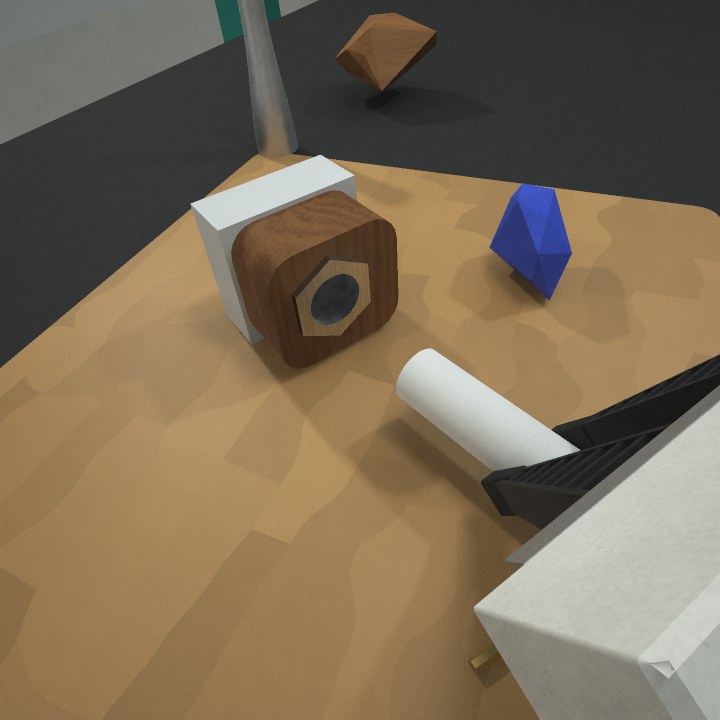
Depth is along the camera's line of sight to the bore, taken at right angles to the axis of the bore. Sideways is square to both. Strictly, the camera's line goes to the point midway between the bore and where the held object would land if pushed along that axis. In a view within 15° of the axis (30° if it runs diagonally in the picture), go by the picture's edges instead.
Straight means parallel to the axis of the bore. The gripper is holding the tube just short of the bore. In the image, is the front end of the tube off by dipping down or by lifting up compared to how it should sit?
down

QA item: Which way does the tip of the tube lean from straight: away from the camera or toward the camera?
The tip leans 3° toward the camera.

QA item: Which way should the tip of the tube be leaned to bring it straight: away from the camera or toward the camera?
The tip should be leaned 3° away from the camera.

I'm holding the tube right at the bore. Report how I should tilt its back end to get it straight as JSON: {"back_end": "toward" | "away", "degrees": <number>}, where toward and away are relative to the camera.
{"back_end": "toward", "degrees": 3}

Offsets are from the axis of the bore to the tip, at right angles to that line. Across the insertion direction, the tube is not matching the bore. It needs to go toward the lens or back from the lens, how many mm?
Toward the lens, 10.5 mm.

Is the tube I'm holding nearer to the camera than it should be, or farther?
It's farther than it should be.

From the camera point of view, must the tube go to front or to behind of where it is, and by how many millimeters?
To front, 10.5 mm
